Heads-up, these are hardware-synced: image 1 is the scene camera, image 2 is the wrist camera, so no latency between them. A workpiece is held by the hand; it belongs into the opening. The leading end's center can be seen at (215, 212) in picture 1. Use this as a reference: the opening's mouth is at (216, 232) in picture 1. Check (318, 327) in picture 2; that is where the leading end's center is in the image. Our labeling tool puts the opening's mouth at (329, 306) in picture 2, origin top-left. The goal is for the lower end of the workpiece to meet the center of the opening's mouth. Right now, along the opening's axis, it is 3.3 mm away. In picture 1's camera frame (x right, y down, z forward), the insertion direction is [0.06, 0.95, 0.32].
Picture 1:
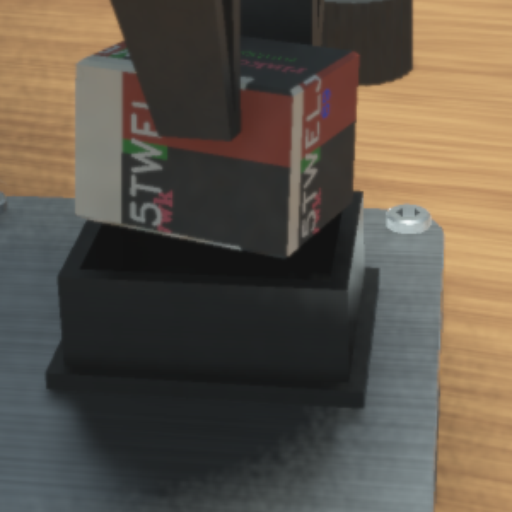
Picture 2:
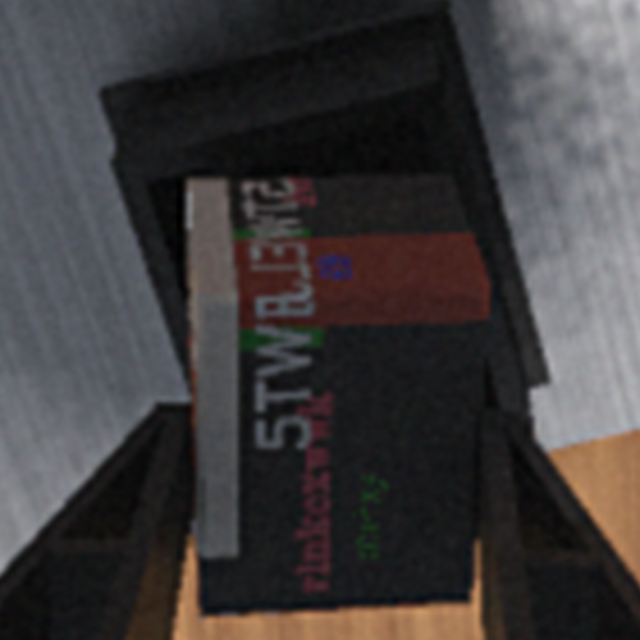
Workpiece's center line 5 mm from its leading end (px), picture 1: (216, 175)
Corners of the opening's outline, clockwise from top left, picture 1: (118, 189), (344, 197), (329, 280), (79, 269)
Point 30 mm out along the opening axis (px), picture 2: (323, 489)
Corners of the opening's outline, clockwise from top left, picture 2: (143, 182), (418, 113), (506, 424), (247, 486)
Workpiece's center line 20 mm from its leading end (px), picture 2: (339, 451)
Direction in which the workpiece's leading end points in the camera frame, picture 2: [-0.12, -0.38, 0.92]
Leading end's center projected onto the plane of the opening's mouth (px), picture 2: (319, 309)
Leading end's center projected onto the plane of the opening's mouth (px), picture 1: (216, 235)
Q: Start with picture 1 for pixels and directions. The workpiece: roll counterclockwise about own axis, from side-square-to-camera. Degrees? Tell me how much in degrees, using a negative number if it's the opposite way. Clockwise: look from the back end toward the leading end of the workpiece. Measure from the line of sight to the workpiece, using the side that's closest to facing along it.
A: -24
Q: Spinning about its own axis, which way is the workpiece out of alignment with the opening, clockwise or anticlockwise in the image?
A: It's out clockwise.
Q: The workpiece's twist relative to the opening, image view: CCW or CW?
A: CW
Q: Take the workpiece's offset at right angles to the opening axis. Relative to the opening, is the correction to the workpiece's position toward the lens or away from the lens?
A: Away from the lens
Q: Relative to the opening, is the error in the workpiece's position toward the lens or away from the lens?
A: Toward the lens
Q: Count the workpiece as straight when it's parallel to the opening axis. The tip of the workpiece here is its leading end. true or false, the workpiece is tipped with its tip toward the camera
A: true
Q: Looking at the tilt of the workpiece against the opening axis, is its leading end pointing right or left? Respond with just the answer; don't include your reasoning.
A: Left
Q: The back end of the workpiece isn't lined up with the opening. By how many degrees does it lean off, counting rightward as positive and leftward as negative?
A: +4°
